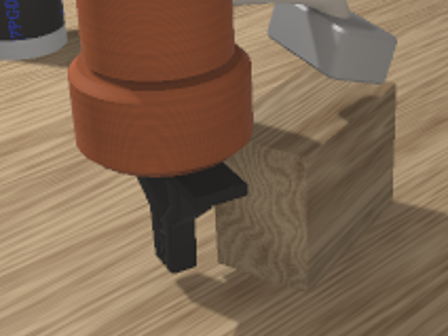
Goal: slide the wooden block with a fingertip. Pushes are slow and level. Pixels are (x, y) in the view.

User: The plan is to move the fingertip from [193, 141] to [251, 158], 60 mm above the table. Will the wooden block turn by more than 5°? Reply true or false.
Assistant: true
